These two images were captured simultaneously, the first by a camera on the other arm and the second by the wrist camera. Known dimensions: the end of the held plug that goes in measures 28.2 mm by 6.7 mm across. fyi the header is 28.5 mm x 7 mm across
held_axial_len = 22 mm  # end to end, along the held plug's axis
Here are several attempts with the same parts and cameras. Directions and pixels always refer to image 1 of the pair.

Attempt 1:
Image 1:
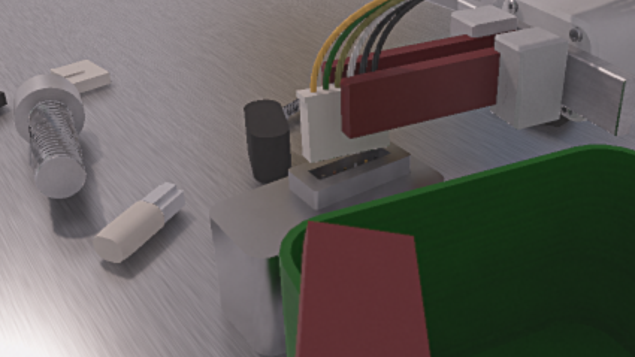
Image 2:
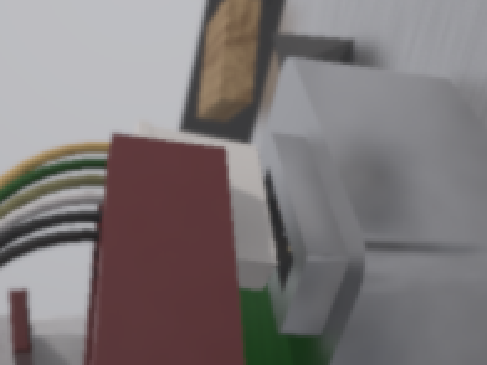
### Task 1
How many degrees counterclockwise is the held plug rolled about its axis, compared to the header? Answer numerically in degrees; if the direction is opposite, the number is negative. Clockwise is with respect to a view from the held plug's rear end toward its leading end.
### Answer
-10.4
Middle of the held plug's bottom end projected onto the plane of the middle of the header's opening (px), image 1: (346, 159)

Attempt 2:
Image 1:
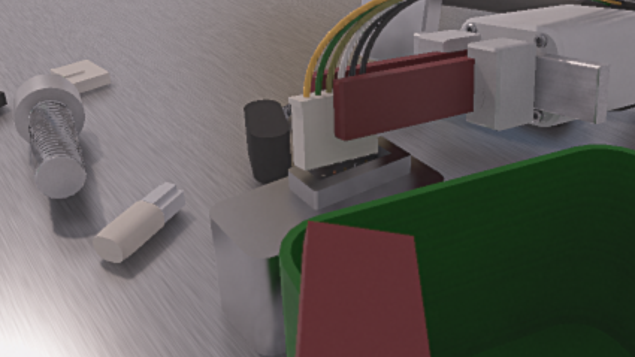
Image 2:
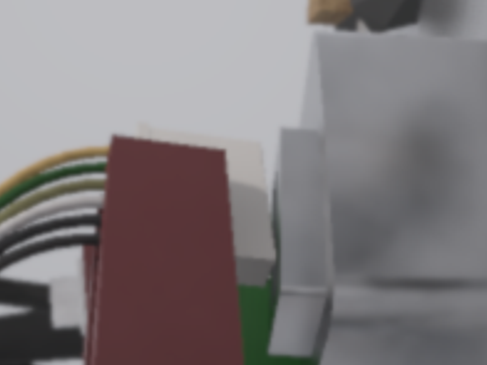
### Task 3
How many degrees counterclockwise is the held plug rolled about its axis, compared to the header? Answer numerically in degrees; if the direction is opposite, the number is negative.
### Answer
0.0
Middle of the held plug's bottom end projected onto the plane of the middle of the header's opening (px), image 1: (336, 164)

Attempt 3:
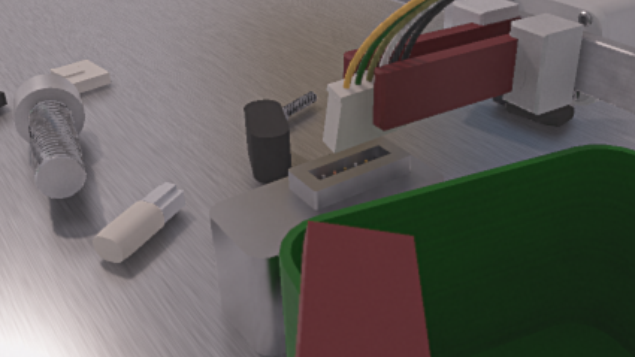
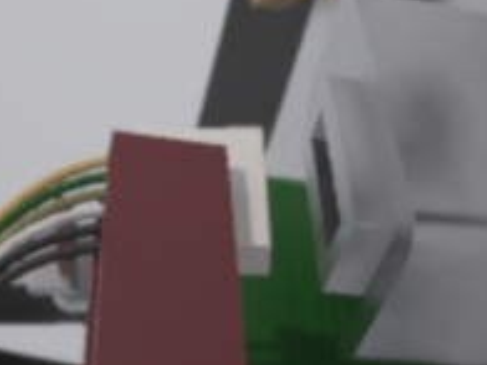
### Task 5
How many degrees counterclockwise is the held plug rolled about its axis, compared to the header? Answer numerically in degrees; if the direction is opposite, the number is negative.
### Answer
0.0
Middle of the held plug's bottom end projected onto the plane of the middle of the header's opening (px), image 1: (365, 161)
